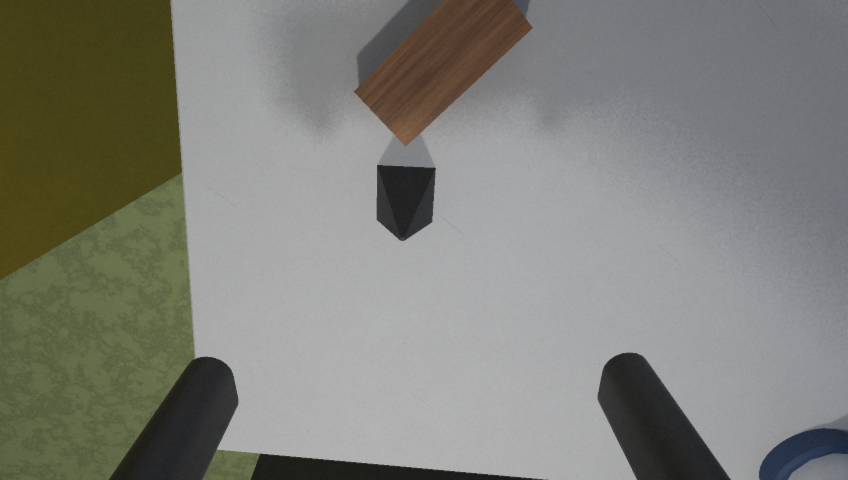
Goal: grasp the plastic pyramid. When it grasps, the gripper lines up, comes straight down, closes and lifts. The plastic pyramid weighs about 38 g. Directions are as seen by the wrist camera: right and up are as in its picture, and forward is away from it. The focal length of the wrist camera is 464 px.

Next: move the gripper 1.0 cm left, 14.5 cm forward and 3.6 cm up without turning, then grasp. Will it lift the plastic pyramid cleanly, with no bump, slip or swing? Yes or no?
No
